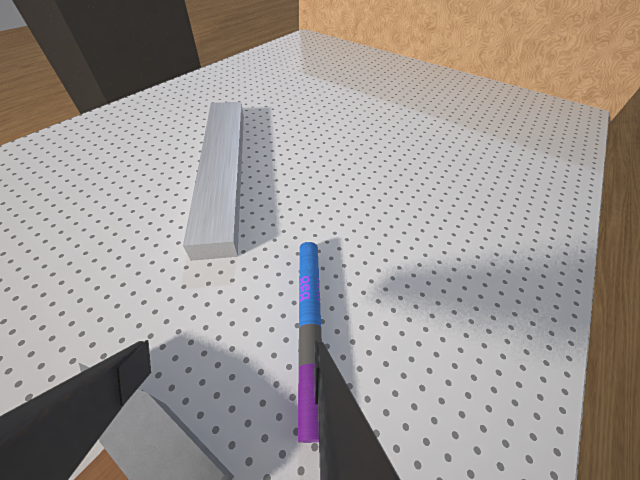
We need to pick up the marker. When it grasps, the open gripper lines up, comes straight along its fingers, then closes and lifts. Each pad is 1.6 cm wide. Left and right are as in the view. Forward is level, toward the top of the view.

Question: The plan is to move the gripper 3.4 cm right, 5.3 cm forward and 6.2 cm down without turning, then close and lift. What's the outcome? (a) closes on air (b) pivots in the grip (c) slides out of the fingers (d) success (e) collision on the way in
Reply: d

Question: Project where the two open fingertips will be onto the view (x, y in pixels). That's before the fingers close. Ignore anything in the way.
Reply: [260, 310] and [360, 311]
